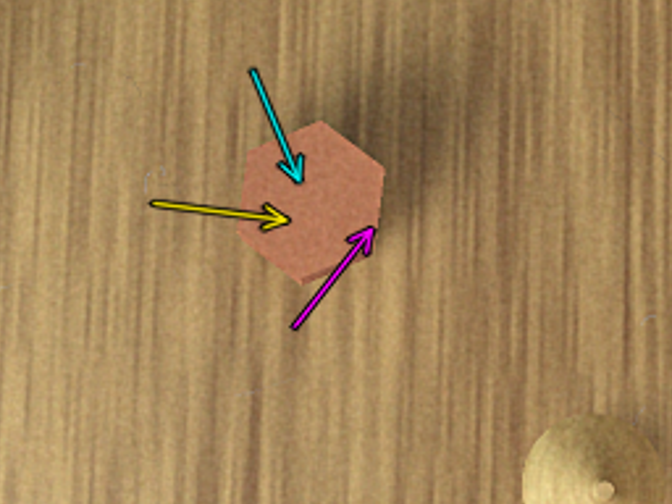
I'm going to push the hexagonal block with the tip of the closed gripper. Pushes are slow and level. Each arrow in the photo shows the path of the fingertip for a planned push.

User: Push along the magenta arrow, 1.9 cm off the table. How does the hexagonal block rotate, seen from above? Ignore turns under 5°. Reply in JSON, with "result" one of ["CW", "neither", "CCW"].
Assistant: {"result": "CCW"}
